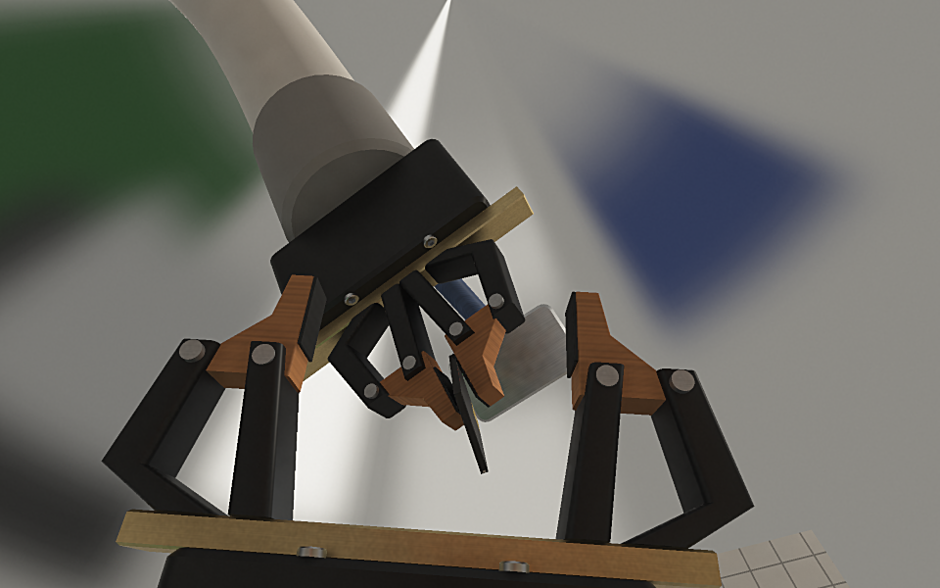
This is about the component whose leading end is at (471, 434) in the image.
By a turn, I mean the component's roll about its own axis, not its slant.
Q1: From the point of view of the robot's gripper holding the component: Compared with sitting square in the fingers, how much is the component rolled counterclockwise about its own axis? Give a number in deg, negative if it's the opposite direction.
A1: +18
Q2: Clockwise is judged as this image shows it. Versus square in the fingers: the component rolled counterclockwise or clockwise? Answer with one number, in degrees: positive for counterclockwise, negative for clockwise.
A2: -18
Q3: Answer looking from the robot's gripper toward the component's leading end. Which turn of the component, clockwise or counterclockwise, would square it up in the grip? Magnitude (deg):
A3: Clockwise, 18°
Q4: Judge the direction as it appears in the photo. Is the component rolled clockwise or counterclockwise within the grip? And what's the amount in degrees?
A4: Clockwise, 18°
